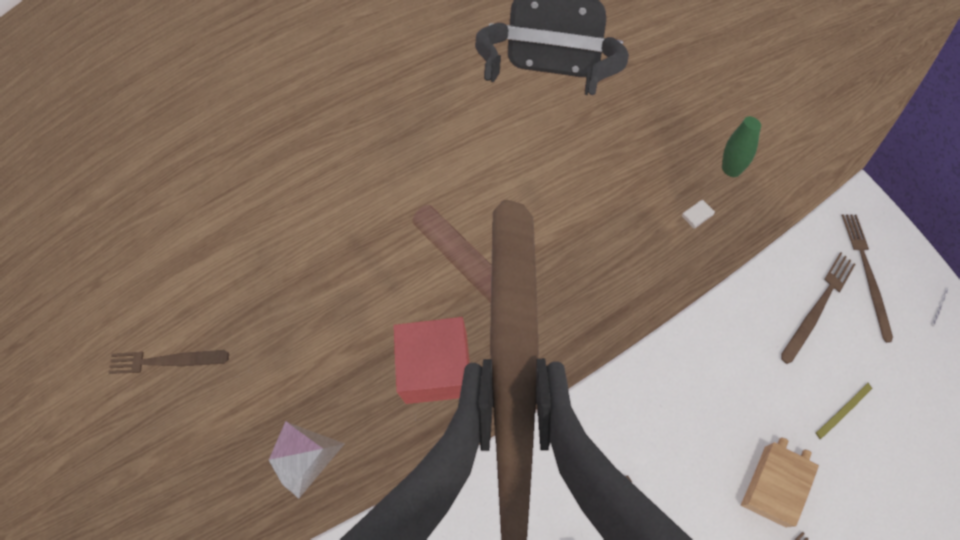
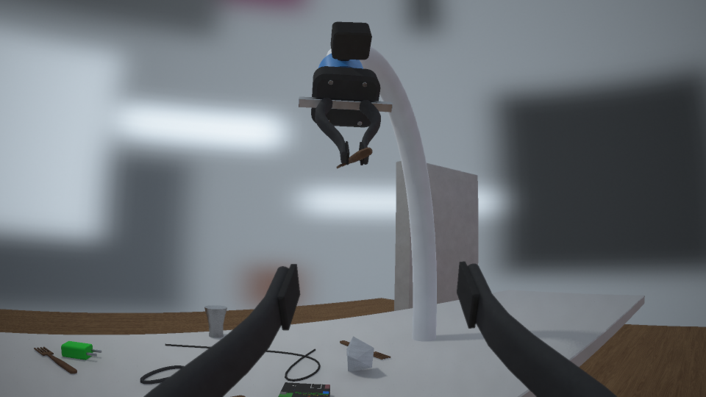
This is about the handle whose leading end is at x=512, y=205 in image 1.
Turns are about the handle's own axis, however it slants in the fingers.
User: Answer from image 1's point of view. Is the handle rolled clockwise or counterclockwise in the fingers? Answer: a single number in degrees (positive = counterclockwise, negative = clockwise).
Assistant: -24
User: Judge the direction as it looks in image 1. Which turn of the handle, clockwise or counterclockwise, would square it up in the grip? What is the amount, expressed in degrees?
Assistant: Counterclockwise, 24 degrees
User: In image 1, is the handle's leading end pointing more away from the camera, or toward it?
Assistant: Away
